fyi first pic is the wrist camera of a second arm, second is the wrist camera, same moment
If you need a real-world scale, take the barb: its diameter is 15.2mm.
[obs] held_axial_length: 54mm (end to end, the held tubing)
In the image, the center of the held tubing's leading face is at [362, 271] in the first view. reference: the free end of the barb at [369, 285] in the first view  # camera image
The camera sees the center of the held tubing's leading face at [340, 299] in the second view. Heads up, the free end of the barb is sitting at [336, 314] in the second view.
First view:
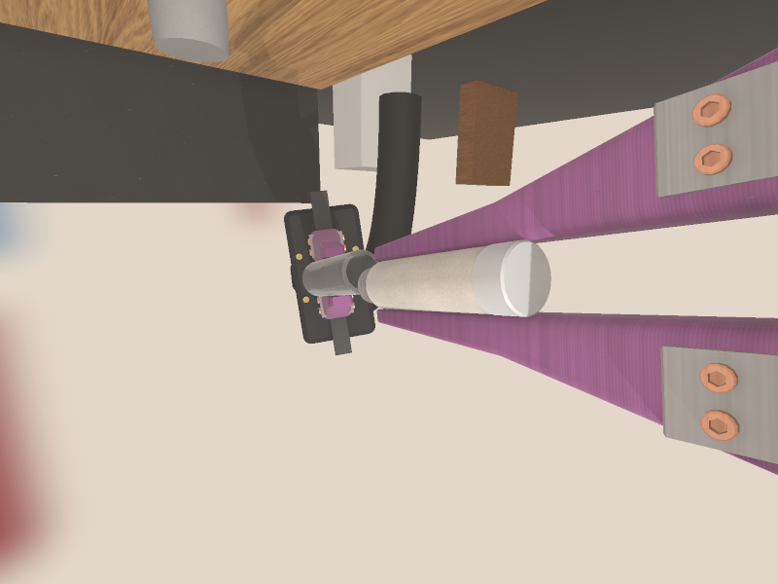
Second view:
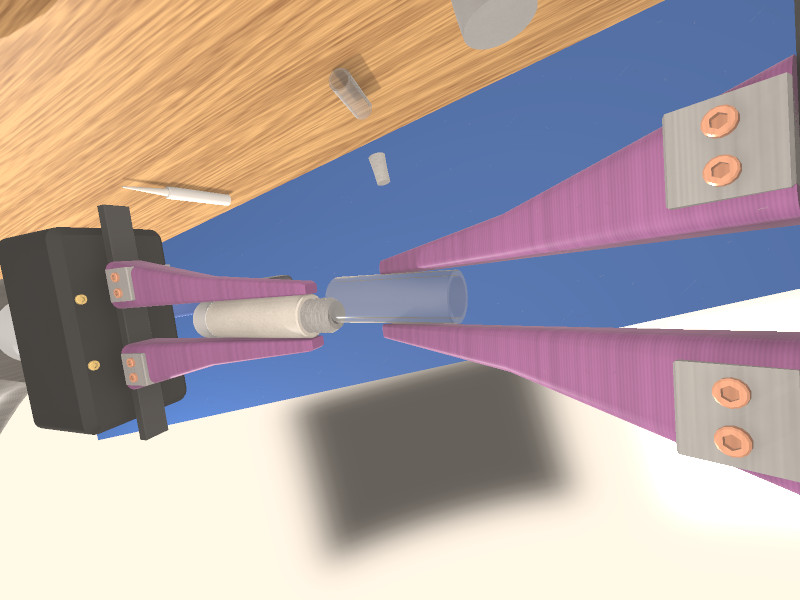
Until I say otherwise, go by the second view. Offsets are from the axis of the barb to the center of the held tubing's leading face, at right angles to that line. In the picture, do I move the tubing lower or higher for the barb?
Move it lower in the picture.

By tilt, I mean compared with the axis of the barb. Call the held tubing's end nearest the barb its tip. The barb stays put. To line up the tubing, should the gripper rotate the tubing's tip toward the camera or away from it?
Rotate the tip 2° toward the camera.

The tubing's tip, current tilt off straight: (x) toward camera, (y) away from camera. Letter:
y

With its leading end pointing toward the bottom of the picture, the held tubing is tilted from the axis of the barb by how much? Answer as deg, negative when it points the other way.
-1
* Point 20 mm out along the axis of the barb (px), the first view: [349, 286]
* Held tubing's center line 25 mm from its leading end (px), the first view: [340, 275]
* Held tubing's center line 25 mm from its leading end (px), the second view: [390, 298]
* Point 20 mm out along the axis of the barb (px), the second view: [377, 313]
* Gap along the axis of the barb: 0.5 mm
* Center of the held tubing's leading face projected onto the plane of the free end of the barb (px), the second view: [339, 299]
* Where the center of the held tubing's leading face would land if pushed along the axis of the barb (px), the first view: [363, 271]
